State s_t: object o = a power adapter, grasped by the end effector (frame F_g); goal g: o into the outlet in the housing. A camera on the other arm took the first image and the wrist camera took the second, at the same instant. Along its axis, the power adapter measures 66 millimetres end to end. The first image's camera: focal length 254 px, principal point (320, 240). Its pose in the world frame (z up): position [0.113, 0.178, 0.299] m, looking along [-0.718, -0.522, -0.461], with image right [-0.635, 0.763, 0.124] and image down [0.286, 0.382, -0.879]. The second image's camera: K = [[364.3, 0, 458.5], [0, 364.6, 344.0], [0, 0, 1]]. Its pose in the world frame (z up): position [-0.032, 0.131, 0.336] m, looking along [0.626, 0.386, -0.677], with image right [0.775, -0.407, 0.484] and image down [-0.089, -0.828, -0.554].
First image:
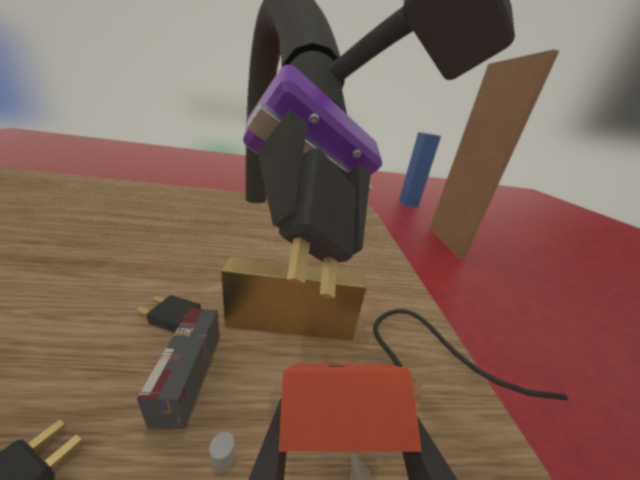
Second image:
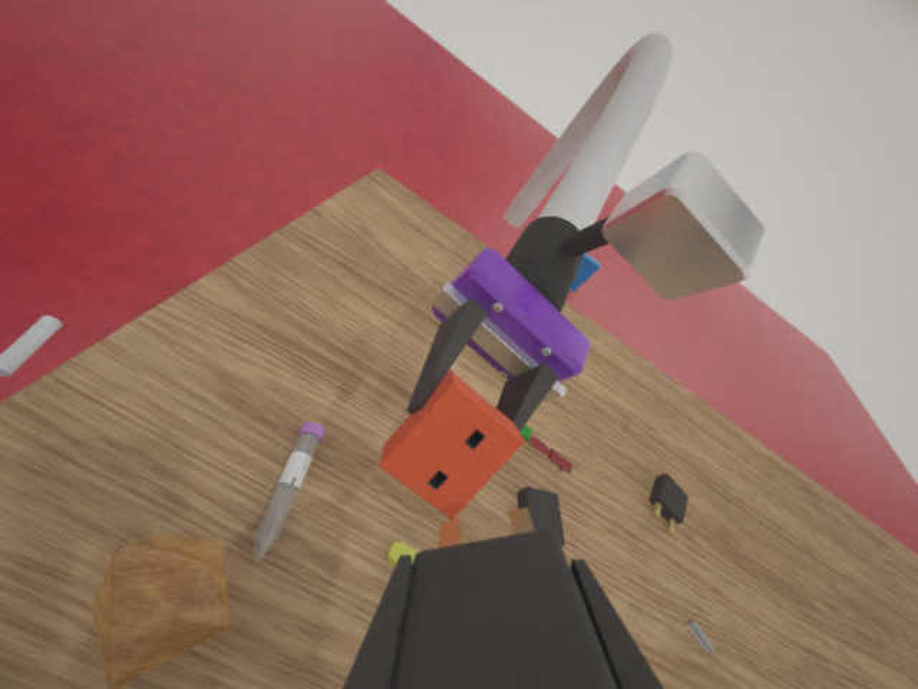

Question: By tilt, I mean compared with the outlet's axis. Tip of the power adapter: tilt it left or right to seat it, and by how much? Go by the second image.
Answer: Left by 6°
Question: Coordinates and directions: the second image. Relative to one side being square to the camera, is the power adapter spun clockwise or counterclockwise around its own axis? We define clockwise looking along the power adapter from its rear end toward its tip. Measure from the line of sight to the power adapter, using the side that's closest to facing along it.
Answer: Counterclockwise
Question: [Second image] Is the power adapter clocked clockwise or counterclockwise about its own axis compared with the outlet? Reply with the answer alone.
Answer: Clockwise
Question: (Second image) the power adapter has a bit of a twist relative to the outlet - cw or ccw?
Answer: cw
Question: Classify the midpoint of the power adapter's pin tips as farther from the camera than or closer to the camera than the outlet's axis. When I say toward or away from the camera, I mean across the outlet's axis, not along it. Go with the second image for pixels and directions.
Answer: Farther
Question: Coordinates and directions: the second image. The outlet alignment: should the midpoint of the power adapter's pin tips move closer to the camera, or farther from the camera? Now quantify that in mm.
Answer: Closer, 7.2 mm
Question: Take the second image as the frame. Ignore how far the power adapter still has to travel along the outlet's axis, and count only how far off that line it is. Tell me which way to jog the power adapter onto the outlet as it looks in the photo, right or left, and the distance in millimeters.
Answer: Left, 5.1 millimeters
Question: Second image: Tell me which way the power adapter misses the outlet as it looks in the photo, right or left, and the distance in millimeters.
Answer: Right, 5.1 millimeters
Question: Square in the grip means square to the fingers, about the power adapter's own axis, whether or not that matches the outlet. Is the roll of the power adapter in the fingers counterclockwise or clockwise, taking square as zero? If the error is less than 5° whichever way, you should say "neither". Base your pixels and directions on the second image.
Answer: Counterclockwise
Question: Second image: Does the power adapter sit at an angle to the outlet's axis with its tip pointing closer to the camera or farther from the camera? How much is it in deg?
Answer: Farther, 3°
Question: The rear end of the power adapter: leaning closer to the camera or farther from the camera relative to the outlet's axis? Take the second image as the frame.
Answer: Closer
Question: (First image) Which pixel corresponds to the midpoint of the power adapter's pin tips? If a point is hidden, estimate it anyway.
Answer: (312, 290)
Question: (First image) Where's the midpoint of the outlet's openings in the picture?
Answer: (334, 364)
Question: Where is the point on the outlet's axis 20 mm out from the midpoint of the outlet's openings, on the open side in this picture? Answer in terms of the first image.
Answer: (333, 311)
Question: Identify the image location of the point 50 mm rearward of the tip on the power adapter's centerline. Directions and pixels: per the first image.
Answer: (323, 196)
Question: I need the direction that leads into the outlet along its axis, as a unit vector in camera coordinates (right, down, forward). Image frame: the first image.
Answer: [0.00, 0.91, -0.41]
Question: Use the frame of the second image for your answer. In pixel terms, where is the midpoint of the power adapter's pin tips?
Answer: (484, 519)
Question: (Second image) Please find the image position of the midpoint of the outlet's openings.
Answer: (456, 460)
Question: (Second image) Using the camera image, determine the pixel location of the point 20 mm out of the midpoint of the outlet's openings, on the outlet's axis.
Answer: (461, 488)
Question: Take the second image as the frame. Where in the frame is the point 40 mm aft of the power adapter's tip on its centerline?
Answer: (495, 636)
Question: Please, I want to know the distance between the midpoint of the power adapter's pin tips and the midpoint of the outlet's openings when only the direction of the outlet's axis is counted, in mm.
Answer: 28.9 mm
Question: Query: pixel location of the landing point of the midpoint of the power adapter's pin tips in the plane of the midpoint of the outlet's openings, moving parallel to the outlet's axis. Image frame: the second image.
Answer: (472, 473)
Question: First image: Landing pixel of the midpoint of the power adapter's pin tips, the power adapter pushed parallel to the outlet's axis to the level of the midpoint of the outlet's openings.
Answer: (311, 364)
